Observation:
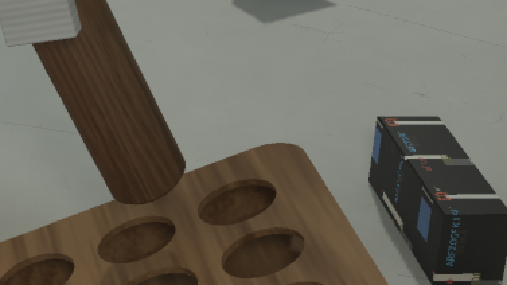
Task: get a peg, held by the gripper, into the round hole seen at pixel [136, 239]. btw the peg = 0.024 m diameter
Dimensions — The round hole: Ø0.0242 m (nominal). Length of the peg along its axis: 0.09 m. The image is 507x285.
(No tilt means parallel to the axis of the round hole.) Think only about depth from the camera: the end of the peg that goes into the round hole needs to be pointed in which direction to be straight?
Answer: Toward the camera
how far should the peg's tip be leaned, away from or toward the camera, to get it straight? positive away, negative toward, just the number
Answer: -5°
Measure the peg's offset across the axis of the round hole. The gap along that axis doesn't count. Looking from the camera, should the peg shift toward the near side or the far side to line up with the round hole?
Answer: Near side
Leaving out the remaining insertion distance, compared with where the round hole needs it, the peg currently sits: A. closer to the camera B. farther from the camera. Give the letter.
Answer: B
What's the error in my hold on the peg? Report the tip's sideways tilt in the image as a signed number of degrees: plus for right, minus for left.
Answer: 6°
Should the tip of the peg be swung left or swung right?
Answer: It should be swung left.
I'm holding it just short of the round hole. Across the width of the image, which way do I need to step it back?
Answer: To the left.
